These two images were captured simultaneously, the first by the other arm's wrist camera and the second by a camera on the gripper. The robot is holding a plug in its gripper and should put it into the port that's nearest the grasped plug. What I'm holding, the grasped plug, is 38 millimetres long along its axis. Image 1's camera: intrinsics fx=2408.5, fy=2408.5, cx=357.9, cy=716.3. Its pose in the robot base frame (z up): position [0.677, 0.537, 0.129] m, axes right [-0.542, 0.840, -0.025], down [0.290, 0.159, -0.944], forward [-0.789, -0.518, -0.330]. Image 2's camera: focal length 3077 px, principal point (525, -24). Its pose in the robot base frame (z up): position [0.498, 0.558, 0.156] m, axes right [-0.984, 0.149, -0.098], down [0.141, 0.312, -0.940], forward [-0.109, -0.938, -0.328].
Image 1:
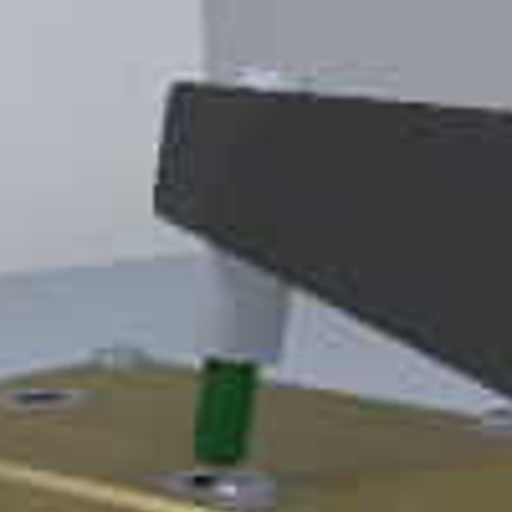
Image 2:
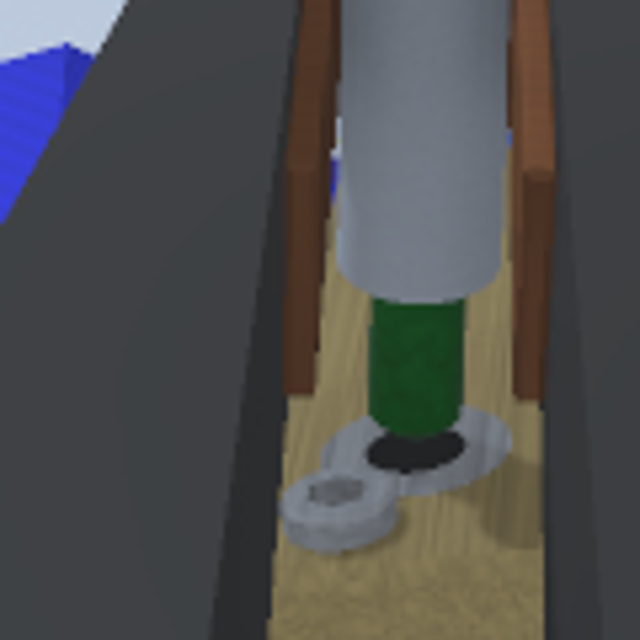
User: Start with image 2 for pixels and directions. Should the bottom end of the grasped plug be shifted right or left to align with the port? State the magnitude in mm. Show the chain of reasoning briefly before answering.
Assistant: Tip at (414, 419), port at (415, 449)
Gap along the axis ≈ 2.0 mm
Pushed straight in, it lands at (418, 450)
Its miss has a component of 2.8 px right
Scale that way ≈ 17.17 px/mm
Offset = 2.8 / 17.17 = 0.2 mm
So: 0.2 mm left

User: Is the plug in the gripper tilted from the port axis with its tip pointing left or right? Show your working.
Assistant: Tip at (414, 419)
20 mm back along its center line: (422, 120)
If it were straight, that would be at (375, 101)
The difference has a component of 44.3 px right
At about 18.01 px/mm, that's 44.3 / 18.01 = 2.5 mm
Its top leans asin(2.5 / 20) = 7° that way, so its tip points left
So: Left

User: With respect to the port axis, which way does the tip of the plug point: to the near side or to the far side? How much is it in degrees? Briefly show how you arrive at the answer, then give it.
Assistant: If it were straight, the plug would be seen about 63° from end-on
It's seen about 55° from end-on
Its top leans 63 - 55 = 8° to the near side, so its tip points to the far side
So: 8° to the far side
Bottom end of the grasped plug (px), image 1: (217, 462)
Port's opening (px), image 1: (216, 481)
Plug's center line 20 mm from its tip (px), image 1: (247, 262)
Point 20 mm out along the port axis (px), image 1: (206, 280)
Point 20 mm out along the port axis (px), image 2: (376, 133)
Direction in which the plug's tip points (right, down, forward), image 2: [-0.04, 0.89, 0.45]
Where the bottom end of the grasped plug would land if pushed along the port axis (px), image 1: (218, 481)
